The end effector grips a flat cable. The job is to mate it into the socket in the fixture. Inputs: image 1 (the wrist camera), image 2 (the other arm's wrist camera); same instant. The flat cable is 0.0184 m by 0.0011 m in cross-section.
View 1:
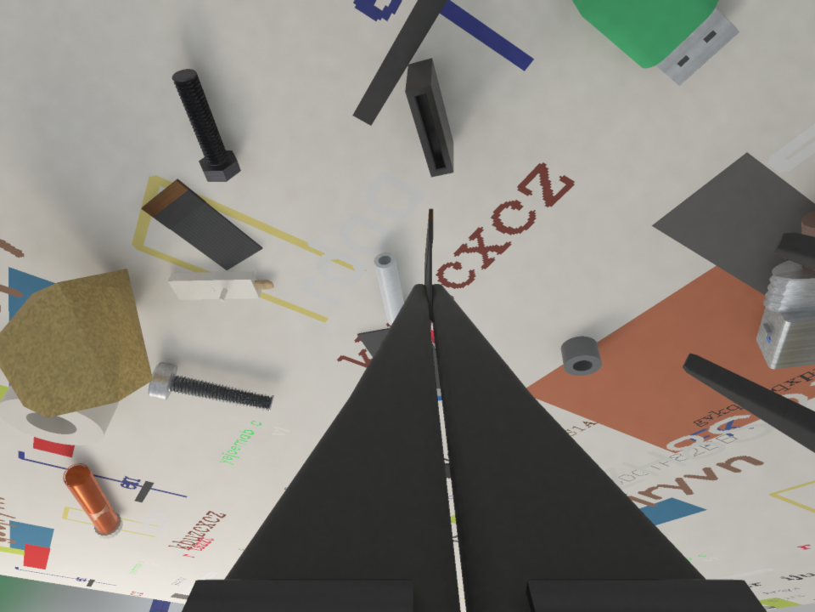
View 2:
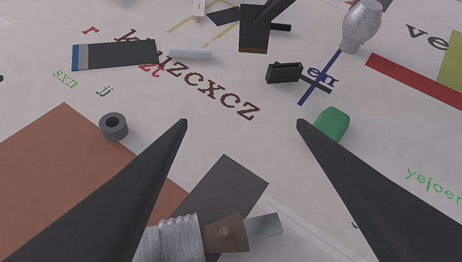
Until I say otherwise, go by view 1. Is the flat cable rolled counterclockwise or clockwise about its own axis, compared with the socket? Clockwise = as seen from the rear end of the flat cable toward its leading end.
Clockwise
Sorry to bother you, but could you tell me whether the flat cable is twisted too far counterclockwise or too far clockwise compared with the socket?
Clockwise
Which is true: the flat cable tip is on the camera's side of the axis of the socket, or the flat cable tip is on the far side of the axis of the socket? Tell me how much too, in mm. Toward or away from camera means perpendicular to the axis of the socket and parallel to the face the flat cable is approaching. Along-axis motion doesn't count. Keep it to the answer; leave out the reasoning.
Far side, 24 mm
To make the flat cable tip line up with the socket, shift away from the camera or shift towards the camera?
Towards
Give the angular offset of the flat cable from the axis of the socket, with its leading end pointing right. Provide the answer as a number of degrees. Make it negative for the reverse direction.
-1
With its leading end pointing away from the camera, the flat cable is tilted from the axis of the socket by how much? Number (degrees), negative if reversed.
-6
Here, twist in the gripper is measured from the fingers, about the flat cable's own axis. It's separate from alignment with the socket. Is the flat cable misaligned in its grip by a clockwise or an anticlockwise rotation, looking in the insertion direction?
Clockwise
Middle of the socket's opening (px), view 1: (431, 134)
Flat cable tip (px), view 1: (428, 234)
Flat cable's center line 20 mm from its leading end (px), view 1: (428, 296)
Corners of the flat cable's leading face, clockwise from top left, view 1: (428, 208), (433, 208), (428, 256), (424, 256)
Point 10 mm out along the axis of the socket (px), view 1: (429, 159)
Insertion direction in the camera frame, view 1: [0.05, -0.76, 0.64]
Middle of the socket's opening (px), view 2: (286, 65)
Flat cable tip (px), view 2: (252, 52)
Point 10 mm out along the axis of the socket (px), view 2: (290, 53)
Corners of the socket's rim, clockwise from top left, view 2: (272, 65), (299, 63), (300, 66), (273, 67)
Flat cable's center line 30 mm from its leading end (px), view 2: (256, 9)
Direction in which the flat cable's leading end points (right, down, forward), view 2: [-0.01, 0.58, 0.81]
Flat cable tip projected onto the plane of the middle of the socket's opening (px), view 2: (250, 61)
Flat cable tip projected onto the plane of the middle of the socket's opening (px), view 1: (429, 215)
